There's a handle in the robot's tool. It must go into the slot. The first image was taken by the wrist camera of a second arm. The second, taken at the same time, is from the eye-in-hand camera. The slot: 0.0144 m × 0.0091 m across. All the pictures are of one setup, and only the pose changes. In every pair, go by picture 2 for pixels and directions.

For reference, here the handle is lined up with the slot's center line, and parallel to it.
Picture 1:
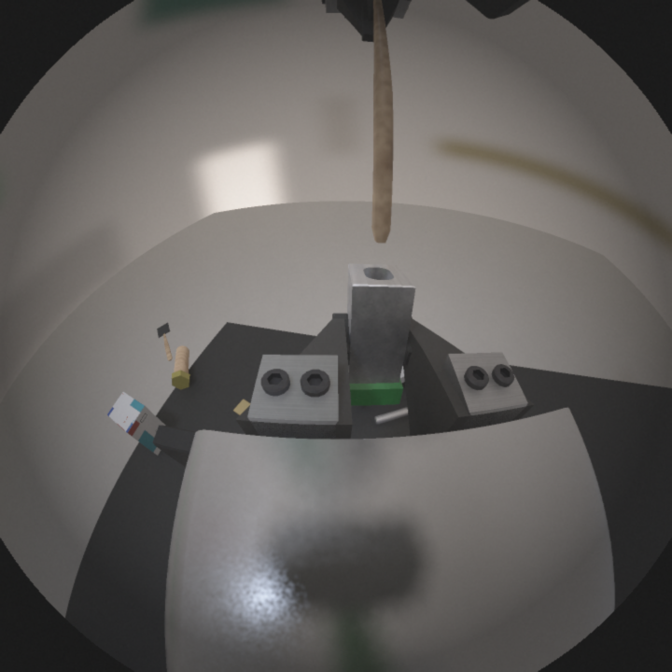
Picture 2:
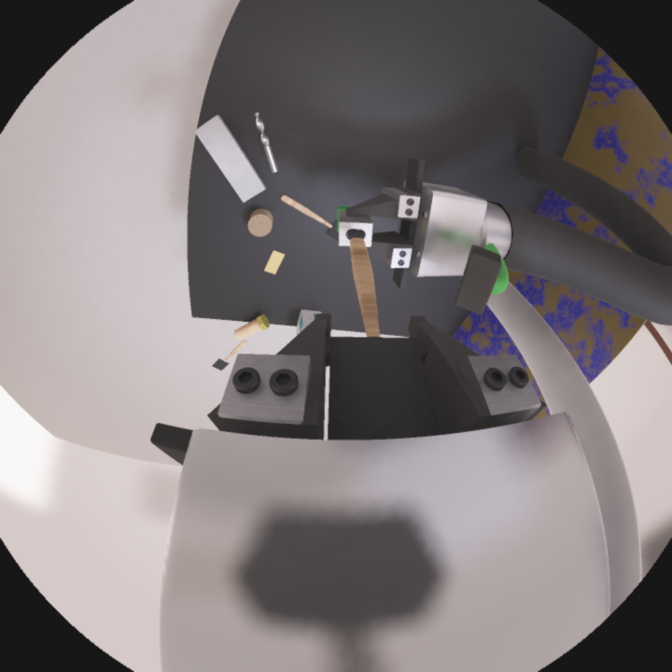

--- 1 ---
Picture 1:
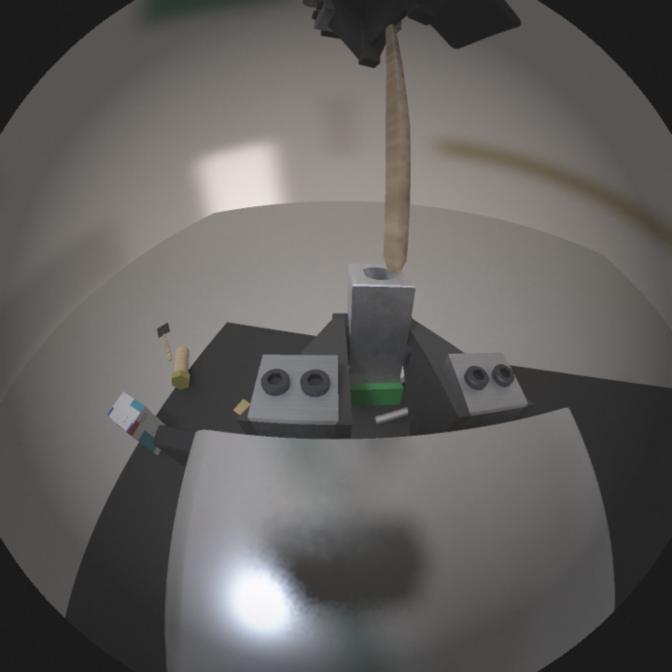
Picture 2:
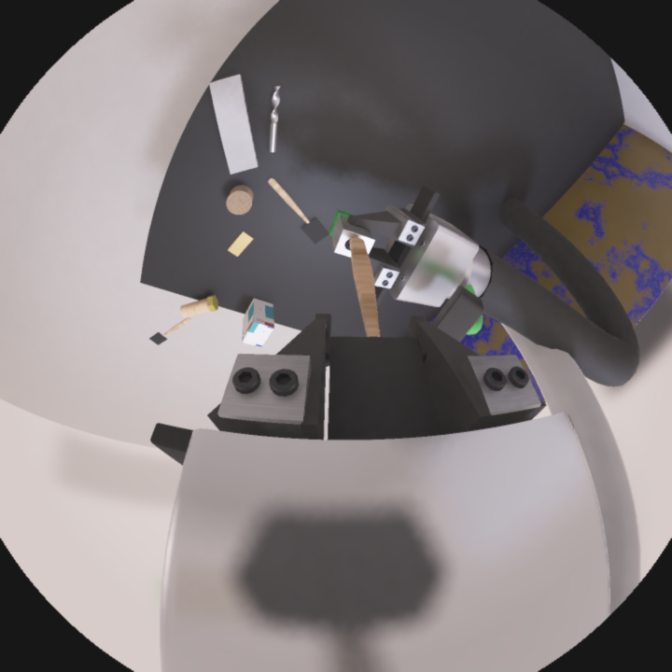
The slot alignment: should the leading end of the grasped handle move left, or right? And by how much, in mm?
left, 2.7 mm
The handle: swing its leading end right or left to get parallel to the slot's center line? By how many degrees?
left, 3°
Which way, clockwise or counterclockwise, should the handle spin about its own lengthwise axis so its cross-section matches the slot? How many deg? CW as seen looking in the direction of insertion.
clockwise, 19°
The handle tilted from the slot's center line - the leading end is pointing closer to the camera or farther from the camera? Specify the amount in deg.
farther, 3°
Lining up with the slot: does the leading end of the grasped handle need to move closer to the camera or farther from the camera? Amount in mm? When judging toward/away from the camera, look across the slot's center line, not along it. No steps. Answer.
farther, 4.6 mm

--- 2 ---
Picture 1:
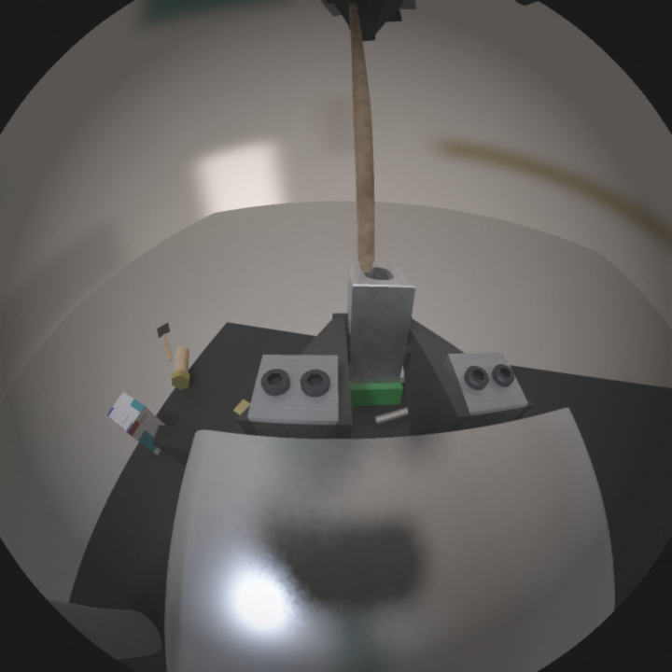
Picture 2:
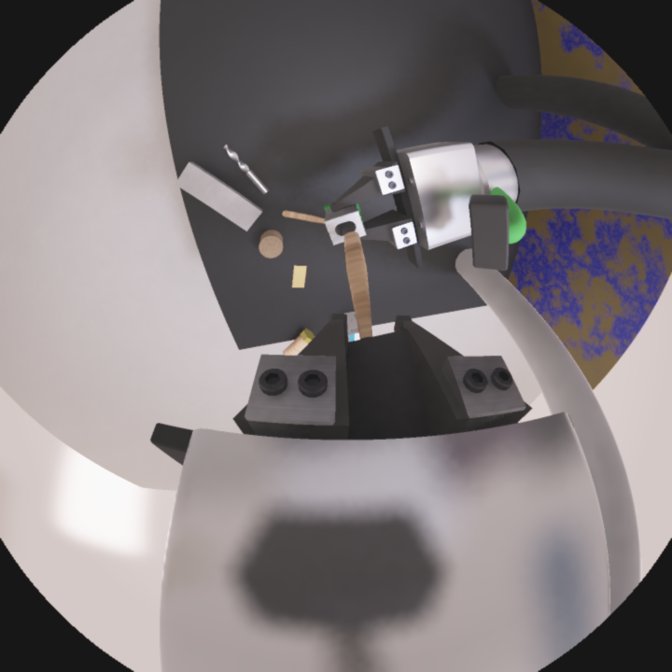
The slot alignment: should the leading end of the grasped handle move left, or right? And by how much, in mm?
left, 3.1 mm
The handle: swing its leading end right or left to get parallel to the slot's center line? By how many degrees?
0°
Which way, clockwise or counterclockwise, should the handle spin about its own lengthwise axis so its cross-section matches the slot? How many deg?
counterclockwise, 2°
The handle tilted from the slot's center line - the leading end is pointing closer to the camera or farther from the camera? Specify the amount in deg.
closer, 2°
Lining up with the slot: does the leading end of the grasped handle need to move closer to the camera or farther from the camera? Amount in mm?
closer, 3.8 mm
